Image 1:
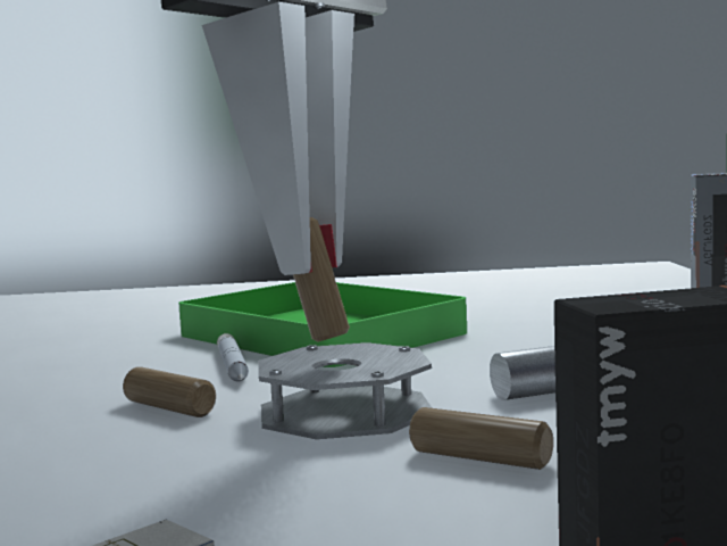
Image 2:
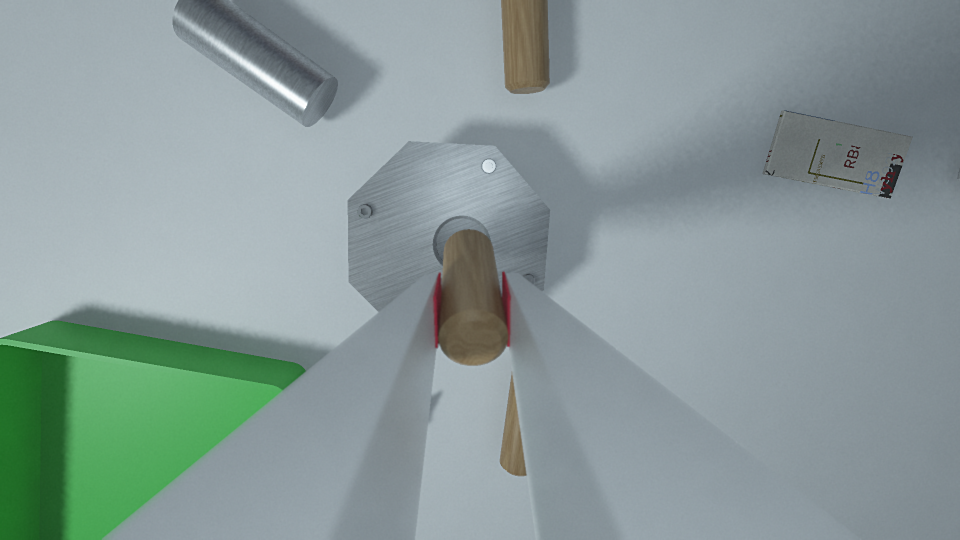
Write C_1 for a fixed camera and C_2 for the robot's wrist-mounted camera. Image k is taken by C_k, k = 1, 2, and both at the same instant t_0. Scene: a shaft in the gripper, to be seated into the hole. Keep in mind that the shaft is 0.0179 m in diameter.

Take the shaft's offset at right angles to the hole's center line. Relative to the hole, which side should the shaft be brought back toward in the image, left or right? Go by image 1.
Right

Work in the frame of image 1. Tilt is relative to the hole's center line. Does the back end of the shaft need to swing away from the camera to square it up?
No

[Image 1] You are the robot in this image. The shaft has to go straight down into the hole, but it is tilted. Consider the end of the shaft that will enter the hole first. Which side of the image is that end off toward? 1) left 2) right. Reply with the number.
2

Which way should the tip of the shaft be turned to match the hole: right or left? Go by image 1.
Left

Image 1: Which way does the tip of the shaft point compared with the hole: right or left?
Right

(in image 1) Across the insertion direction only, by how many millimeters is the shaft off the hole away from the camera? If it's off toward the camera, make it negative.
-2.0 mm

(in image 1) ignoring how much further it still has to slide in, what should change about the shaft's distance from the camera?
make it farther
